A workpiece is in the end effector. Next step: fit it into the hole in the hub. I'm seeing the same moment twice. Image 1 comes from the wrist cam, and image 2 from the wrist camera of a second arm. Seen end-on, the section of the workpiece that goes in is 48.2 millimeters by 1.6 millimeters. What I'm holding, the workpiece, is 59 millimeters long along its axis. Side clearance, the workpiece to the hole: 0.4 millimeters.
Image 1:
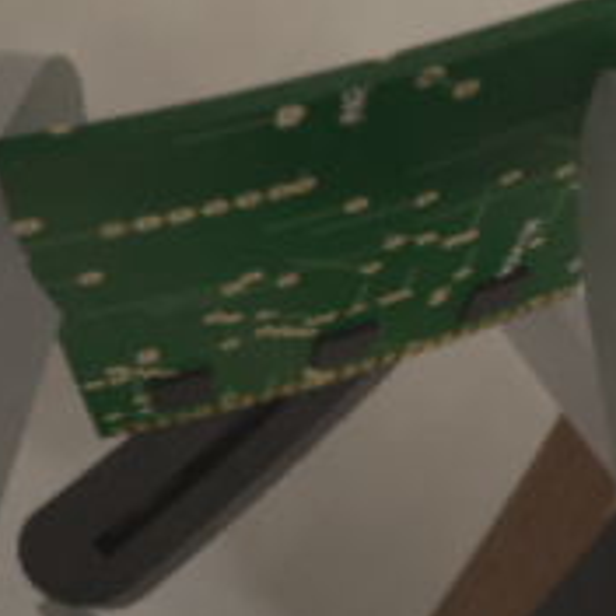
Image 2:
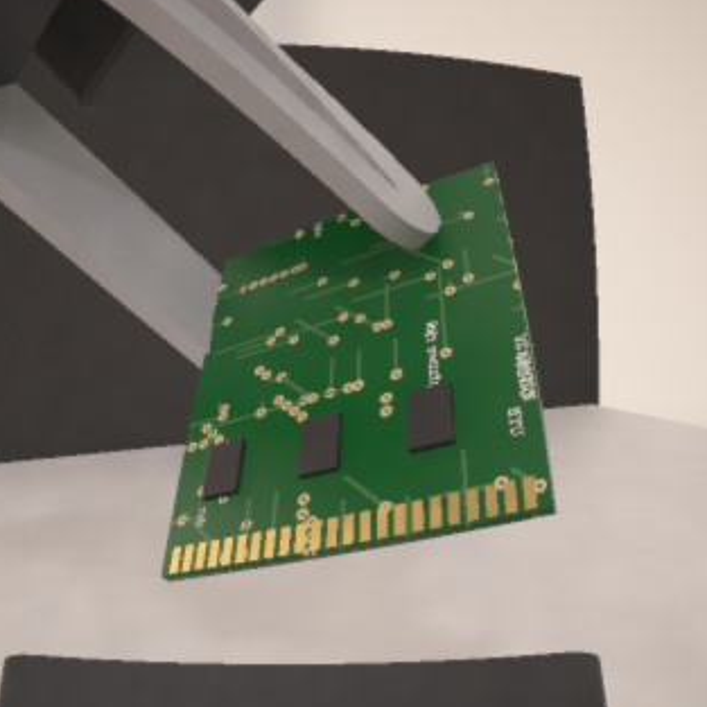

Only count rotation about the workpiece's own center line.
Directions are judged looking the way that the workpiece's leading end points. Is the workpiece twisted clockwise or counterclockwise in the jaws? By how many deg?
23.1° counterclockwise
